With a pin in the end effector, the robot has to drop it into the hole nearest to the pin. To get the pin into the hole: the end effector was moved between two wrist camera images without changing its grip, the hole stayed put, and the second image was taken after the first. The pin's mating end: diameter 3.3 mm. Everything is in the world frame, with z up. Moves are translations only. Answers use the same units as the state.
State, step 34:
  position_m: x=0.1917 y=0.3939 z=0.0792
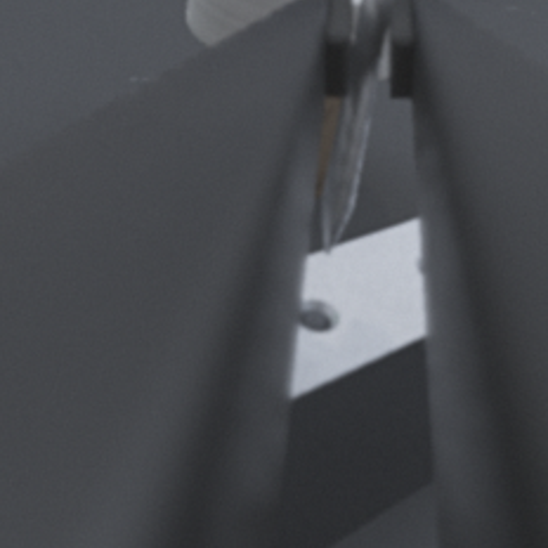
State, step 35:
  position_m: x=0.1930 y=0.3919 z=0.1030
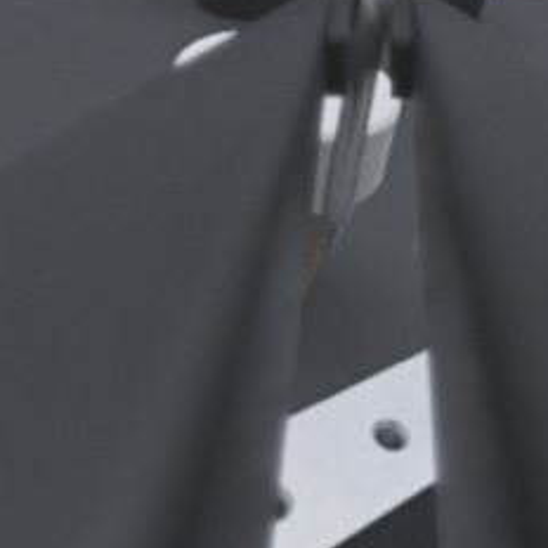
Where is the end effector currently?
x=0.1930 y=0.3919 z=0.1030
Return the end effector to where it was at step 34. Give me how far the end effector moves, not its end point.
x=-0.0013 y=0.0020 z=-0.0238
